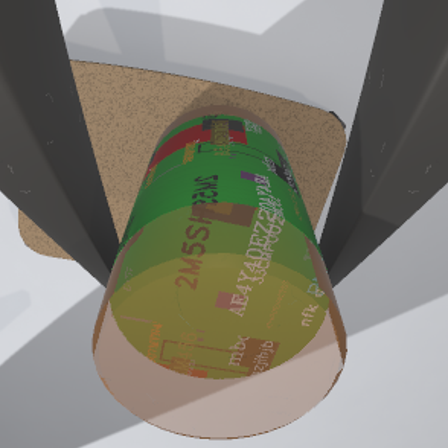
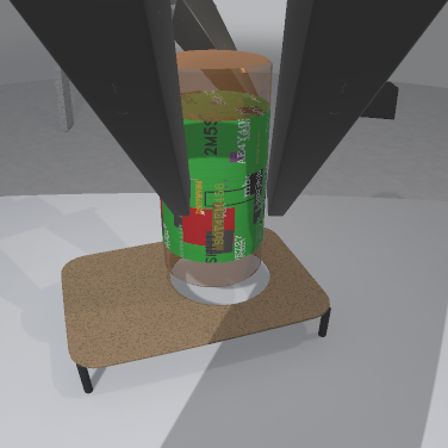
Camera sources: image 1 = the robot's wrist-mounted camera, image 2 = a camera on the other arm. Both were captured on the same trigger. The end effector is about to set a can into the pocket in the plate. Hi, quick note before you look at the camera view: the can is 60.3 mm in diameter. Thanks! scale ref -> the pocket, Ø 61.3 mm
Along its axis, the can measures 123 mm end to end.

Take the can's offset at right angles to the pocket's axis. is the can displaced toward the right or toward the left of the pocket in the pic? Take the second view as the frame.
toward the left
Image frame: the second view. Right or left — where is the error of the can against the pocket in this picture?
Left
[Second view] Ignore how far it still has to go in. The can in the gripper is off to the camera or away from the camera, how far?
Away from the camera, 8.6 mm.
